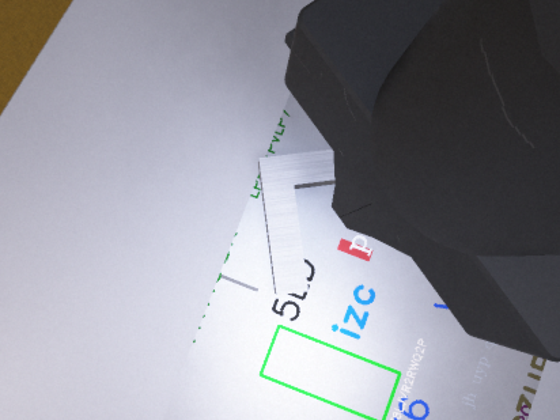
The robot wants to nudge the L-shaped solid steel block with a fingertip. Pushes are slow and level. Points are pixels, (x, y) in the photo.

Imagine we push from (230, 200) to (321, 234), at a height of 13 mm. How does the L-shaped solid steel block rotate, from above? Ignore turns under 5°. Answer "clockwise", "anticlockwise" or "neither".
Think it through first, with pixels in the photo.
In the photo, it goes mostly right.
The center of mass is at (307, 199).
The push's line passes below the center of mass.
Pushing right, below the center of mass, turns it counterclockwise.
Answer: anticlockwise
